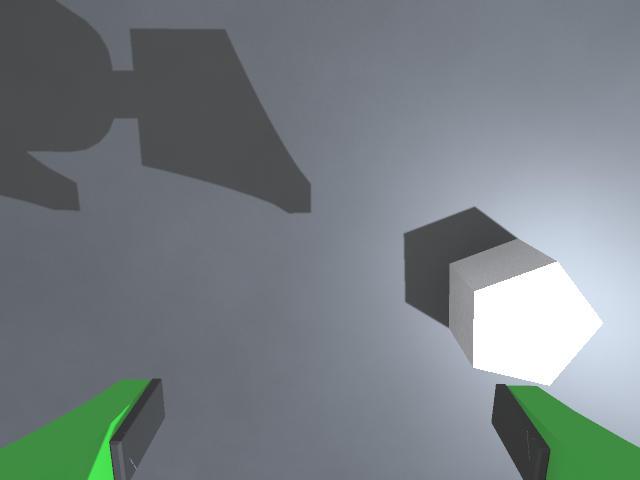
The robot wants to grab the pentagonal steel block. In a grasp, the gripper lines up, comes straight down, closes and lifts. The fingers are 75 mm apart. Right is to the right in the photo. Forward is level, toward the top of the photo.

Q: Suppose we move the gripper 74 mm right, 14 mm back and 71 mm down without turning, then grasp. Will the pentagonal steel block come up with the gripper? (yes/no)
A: yes
